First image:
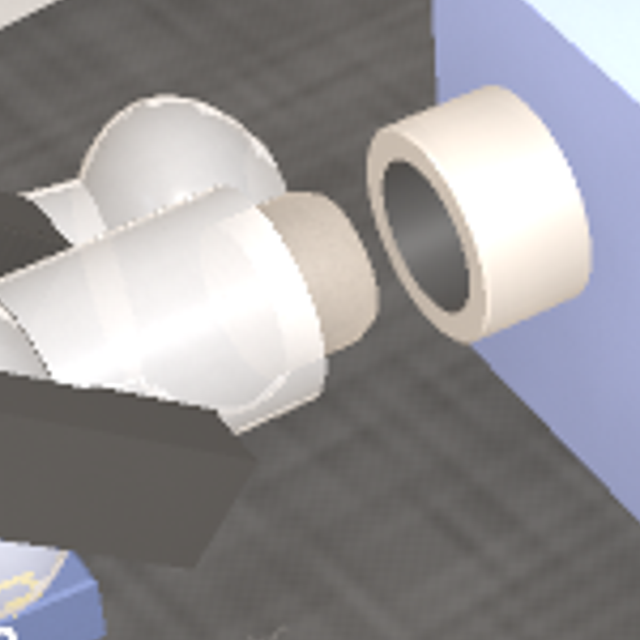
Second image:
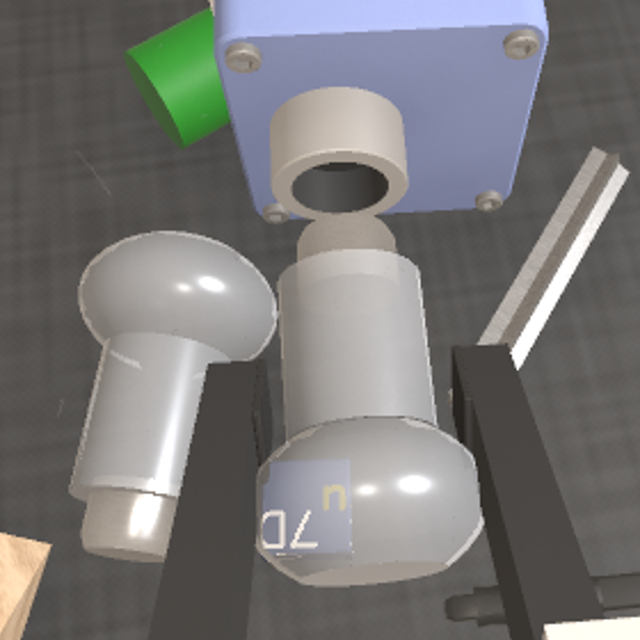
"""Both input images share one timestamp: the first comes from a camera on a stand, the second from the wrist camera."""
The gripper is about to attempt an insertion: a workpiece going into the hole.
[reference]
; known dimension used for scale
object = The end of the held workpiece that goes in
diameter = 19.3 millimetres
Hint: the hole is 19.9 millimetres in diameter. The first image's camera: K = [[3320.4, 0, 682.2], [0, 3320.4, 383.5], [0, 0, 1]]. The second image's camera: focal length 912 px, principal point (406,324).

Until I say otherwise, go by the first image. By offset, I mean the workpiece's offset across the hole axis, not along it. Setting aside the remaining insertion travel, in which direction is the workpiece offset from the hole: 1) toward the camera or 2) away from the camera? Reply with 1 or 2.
1
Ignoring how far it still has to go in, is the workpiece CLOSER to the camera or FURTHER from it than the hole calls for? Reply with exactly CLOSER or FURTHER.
CLOSER
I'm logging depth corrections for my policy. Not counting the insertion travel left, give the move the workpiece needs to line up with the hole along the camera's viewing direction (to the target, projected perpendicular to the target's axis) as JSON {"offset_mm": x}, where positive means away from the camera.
{"offset_mm": 2}
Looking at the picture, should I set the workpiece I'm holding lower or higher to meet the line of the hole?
lower
